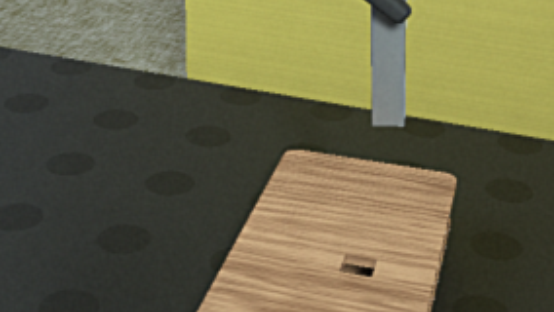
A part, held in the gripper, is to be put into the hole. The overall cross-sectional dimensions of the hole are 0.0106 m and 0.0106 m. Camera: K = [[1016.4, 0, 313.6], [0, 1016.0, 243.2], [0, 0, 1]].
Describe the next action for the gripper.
Swing the part's upper end 5 deg right and 2 deg away from the camera, pivoting on its tip. Twist it 7 deg clockwise, as seen from its upper end. Shift the part 4.7 mm left and 0.7 mm away from the camera. Then guide it straight in.
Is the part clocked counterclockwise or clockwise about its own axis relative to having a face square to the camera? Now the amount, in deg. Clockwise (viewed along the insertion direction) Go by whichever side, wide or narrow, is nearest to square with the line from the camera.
Unclear from this view: probably between 10 deg clockwise and 18 deg counterclockwise. A closer look or another angle would help.
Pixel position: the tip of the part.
[388, 118]
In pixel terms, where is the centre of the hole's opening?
[358, 265]
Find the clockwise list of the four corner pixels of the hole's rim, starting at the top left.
[345, 253], [377, 259], [371, 277], [338, 271]
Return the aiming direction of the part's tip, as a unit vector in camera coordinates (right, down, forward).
[0.04, 0.82, 0.57]
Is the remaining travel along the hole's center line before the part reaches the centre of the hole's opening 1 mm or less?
No
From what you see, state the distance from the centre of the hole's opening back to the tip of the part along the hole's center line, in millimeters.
52.7 mm
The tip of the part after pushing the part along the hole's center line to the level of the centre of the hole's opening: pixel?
[373, 268]
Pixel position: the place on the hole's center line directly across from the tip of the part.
[372, 115]
